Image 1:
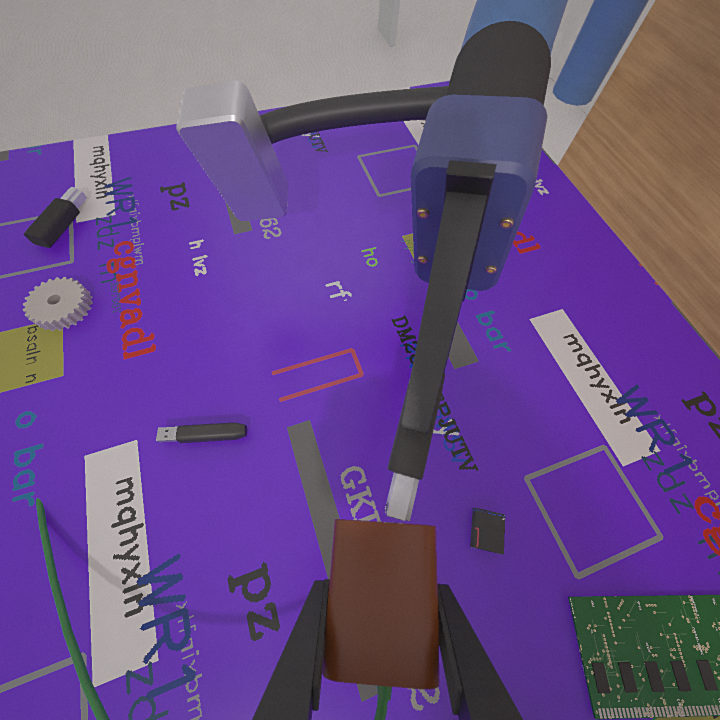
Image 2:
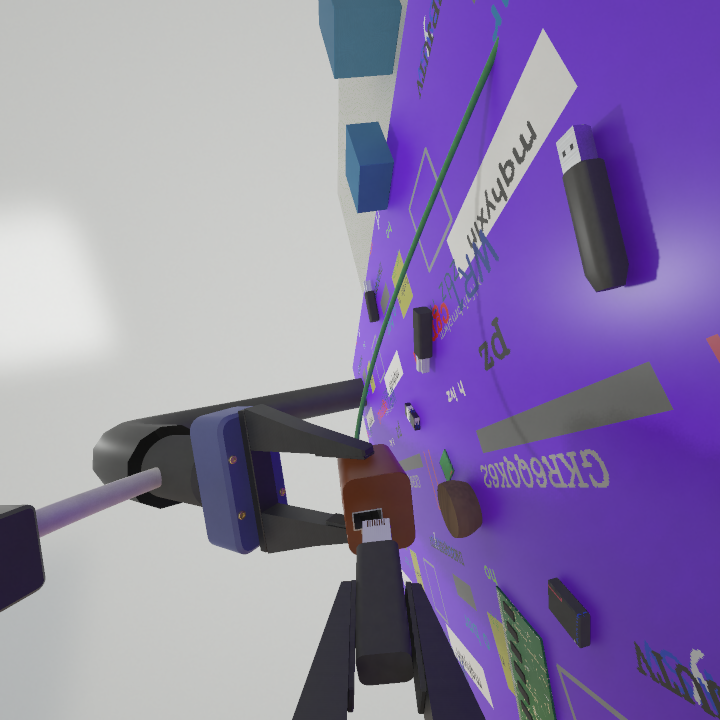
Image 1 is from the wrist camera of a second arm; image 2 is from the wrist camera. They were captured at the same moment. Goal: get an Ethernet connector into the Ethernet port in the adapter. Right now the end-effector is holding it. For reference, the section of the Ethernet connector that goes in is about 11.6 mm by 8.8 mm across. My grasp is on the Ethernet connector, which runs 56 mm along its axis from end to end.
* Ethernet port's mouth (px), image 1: (388, 522)
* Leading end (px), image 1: (394, 515)
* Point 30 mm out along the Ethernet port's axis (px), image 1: (391, 438)
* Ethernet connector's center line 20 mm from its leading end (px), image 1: (407, 461)
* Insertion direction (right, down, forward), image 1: [-0.06, 0.91, -0.40]
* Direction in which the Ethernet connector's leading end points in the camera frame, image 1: [-0.27, 0.93, -0.25]
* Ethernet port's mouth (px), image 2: (367, 519)
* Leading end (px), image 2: (376, 525)
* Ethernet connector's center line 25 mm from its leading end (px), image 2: (379, 575)
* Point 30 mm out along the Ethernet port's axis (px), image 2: (379, 561)
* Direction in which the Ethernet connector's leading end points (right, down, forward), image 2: [0.00, -0.28, 0.96]
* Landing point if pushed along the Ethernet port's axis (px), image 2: (375, 522)
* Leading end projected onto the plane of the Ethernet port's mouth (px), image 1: (394, 522)

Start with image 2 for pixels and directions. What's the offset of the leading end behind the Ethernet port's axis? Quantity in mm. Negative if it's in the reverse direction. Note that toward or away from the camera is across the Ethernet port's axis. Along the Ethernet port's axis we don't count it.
2.6

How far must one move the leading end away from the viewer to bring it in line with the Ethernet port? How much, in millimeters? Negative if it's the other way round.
-2.6

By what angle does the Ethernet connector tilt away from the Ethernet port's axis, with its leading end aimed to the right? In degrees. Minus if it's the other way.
10

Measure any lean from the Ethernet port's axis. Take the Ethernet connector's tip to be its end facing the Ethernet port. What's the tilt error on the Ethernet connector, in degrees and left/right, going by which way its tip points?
10° right

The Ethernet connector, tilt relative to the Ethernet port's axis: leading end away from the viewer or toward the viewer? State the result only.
Toward

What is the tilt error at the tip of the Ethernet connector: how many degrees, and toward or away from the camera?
11° toward the camera

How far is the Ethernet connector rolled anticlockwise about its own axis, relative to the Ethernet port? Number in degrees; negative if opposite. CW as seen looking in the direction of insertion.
3
